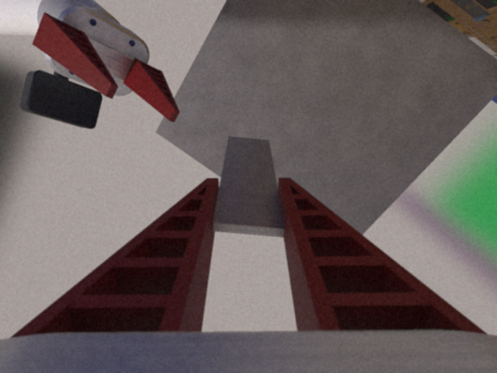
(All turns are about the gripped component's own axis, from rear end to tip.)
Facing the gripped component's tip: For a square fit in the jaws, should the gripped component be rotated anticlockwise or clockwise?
Clockwise
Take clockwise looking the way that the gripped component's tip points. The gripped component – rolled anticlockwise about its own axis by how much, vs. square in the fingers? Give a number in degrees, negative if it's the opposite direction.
-6
